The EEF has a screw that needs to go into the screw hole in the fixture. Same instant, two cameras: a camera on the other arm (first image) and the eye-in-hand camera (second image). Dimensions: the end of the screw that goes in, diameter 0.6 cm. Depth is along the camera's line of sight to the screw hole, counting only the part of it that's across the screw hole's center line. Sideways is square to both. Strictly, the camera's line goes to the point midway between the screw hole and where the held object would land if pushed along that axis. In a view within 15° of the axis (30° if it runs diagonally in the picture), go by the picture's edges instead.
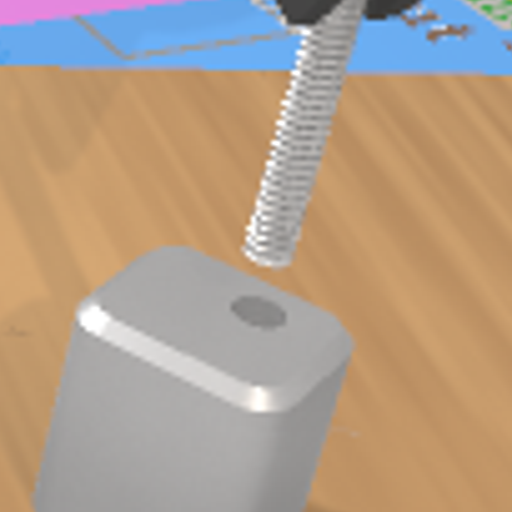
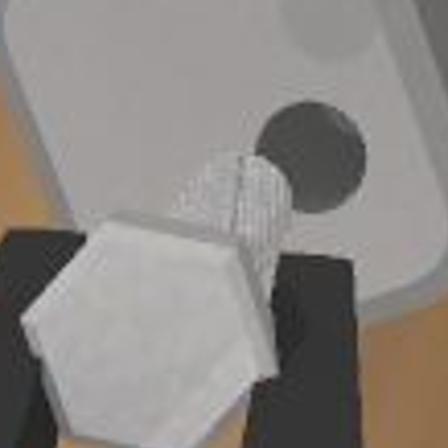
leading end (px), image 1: (266, 256)
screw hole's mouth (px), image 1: (259, 312)
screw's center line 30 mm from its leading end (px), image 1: (333, 23)
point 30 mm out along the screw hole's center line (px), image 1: (319, 96)
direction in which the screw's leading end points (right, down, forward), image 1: [-0.14, 0.89, 0.43]
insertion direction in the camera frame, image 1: [-0.10, 0.85, 0.51]
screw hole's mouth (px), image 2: (310, 157)
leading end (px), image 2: (241, 203)
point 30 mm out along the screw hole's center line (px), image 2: (222, 267)
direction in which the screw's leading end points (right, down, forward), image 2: [0.08, -0.26, 0.96]
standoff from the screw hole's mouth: 9 mm
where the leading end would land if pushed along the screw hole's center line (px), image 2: (267, 173)
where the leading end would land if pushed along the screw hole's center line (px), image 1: (248, 321)

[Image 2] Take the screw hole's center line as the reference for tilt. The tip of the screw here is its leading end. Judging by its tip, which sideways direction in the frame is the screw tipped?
Left

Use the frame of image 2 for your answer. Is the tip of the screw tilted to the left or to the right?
The tip is tilted to the left.

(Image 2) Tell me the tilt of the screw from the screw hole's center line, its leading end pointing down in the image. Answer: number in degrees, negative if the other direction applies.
3

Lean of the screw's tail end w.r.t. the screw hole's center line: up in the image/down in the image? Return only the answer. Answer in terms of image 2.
up

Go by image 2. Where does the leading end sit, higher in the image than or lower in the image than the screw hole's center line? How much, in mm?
lower, 1 mm

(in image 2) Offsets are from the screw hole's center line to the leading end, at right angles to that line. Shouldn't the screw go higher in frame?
Yes

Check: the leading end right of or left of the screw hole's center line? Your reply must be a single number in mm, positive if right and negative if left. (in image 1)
-1
